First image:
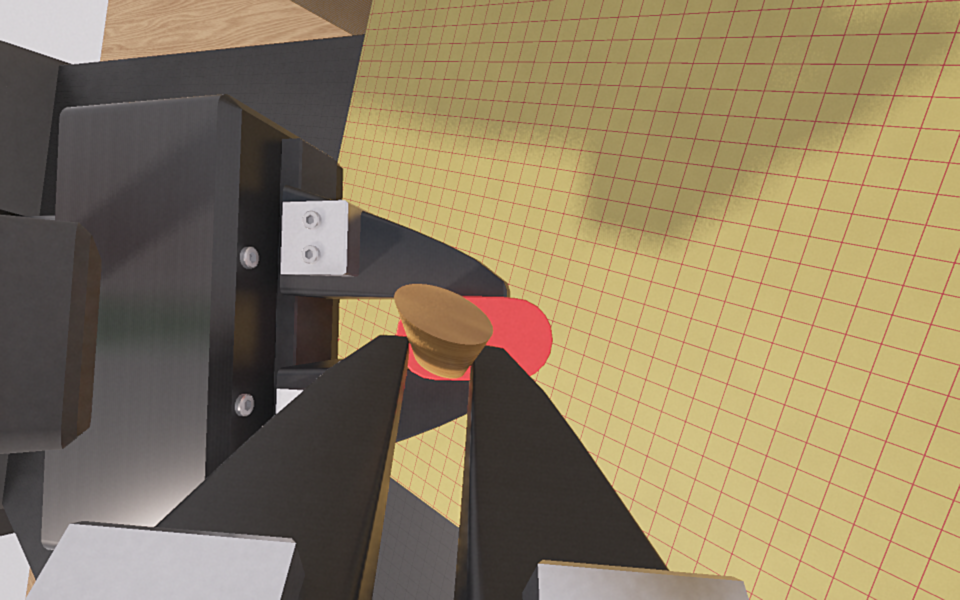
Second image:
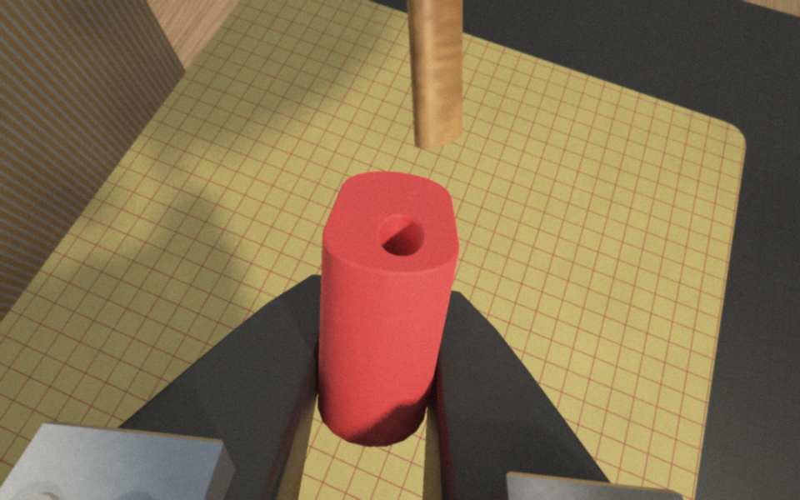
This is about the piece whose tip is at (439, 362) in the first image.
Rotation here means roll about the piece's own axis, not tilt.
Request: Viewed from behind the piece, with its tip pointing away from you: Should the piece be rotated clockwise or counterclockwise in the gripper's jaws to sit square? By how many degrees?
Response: 17° counterclockwise
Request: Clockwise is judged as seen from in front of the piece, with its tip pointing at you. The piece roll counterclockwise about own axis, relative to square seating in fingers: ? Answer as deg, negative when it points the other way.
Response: +17
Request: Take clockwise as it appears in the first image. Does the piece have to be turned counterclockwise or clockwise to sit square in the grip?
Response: Counterclockwise
